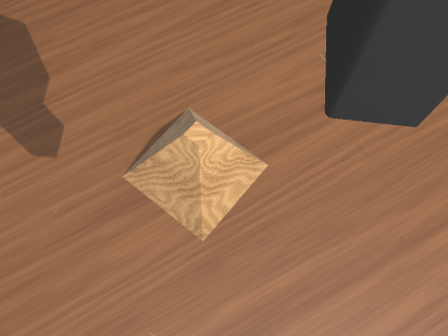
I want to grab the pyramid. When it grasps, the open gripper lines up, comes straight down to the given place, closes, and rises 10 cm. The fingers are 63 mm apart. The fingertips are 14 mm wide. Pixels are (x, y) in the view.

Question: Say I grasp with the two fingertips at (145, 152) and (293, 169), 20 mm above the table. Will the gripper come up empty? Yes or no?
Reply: Yes
